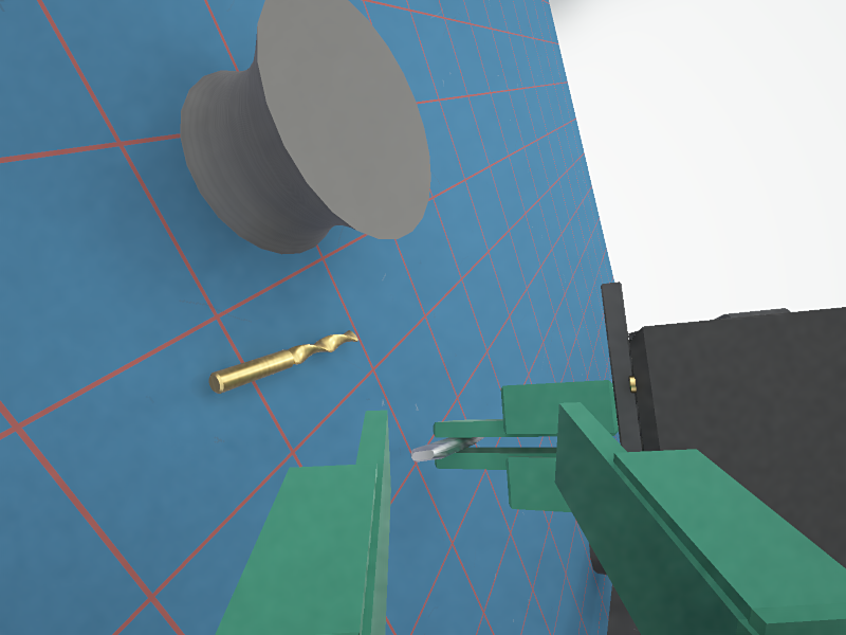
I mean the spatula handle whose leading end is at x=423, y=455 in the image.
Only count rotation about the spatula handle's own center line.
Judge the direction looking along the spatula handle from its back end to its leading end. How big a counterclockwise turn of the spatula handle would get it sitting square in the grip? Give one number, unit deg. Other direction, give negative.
7.5

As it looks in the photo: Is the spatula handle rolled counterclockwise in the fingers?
Yes

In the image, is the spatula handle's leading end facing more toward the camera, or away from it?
Toward

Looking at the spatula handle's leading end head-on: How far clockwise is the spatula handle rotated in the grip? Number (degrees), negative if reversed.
-7.5

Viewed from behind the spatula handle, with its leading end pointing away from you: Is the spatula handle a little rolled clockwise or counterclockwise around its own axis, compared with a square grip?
Clockwise
